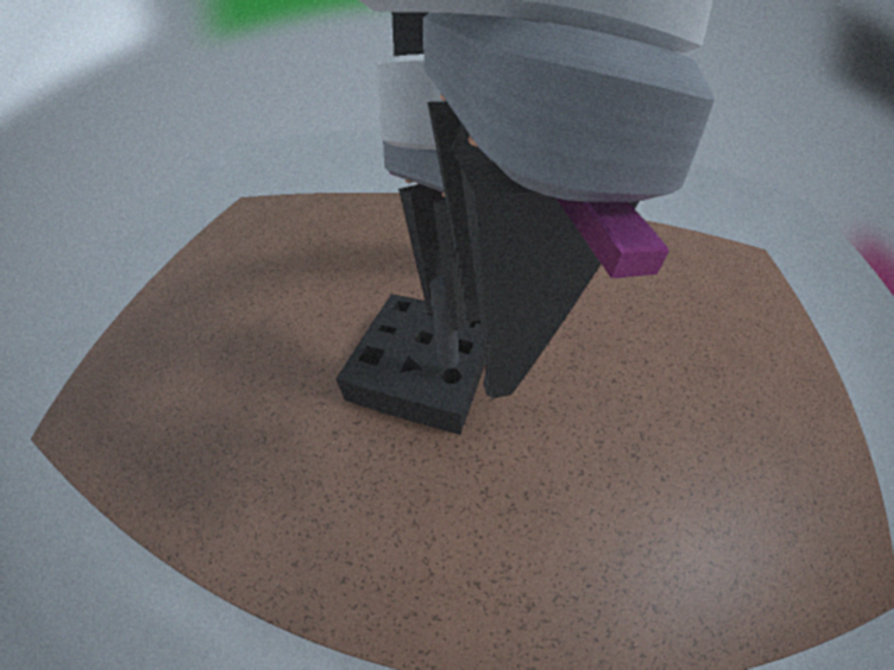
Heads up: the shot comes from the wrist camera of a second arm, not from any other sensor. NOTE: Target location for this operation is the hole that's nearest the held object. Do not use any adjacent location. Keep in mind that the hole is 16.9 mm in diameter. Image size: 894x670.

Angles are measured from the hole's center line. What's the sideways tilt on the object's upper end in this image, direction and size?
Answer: Left, 2°
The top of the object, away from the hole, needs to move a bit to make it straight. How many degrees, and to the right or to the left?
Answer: 2° to the right
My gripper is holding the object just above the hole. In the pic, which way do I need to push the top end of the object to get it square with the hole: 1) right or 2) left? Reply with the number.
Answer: 1
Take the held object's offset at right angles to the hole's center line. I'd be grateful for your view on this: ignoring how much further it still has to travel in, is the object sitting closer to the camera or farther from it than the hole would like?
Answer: farther
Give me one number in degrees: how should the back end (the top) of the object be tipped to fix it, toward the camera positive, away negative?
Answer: +2°
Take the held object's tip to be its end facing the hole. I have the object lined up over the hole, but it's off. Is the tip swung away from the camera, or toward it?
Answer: Toward the camera.
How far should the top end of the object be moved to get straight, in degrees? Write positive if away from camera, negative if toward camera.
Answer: -2°
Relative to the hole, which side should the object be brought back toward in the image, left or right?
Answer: Right
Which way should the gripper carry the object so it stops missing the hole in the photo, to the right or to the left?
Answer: It should carry it to the right.
